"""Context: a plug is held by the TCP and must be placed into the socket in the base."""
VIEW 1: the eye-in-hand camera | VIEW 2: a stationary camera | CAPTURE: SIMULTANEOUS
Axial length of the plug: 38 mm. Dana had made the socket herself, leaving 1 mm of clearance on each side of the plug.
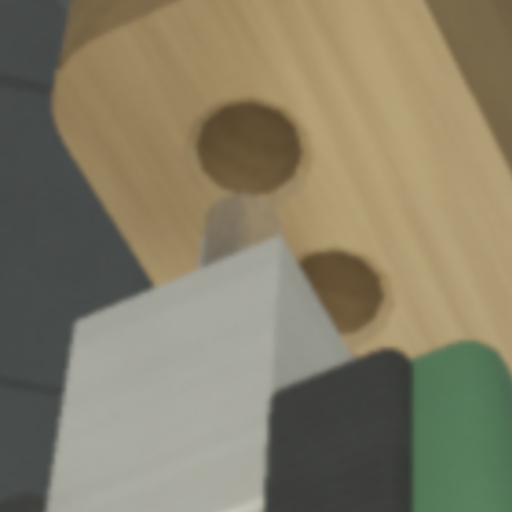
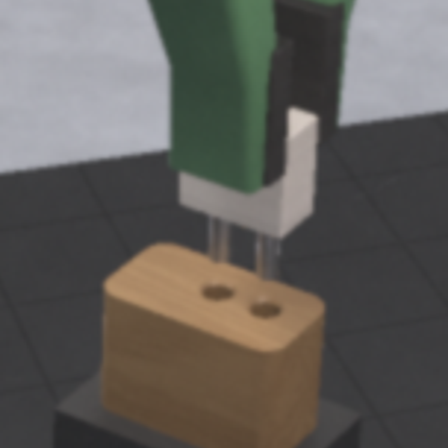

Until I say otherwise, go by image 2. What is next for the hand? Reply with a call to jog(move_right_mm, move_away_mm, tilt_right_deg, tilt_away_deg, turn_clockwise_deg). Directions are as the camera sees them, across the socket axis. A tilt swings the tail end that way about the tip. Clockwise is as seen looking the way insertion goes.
jog(0.0, -0.1, 0, 0, 0)
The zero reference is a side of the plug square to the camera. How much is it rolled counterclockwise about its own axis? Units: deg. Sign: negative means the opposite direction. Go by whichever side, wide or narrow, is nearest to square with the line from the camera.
-31
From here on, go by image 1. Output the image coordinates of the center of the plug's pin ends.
(287, 301)
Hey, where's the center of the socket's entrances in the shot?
(291, 229)
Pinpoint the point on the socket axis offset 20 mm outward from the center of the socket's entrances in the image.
(280, 410)
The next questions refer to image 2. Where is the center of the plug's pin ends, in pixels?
(243, 266)
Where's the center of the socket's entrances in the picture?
(241, 299)
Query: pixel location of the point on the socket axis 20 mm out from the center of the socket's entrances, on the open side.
(245, 220)
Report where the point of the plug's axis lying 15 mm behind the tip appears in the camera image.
(245, 206)
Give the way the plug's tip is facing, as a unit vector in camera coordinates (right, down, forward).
[-0.07, 0.91, 0.41]
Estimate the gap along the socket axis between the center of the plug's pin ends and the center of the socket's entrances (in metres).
0.0083 m
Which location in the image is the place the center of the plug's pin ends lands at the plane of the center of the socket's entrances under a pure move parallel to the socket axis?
(241, 298)
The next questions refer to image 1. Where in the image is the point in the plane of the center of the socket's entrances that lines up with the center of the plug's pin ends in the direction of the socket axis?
(291, 230)
